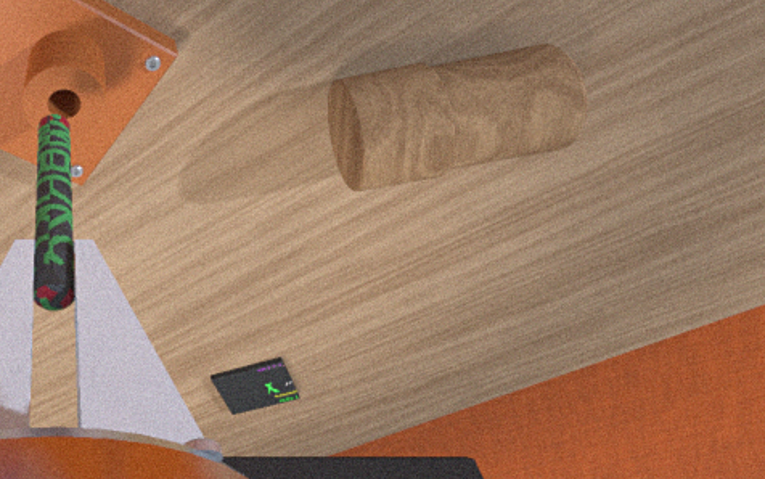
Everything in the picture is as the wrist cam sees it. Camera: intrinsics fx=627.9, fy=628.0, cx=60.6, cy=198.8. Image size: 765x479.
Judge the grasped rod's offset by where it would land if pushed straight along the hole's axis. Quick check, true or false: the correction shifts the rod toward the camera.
False
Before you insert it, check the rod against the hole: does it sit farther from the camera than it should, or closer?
Closer
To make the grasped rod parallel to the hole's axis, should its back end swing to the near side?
Yes
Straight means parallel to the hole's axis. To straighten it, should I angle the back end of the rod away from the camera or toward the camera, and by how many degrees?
Toward the camera, 4 degrees
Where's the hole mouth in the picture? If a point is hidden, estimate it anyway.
(64, 104)
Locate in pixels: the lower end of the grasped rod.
(54, 125)
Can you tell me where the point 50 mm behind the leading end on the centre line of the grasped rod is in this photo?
(54, 287)
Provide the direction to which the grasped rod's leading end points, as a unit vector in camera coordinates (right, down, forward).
[-0.01, -0.69, 0.72]
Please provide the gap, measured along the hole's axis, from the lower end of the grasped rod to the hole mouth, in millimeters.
17 mm
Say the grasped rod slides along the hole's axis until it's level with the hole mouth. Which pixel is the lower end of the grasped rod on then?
(56, 90)
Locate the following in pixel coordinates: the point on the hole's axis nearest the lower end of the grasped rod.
(62, 139)
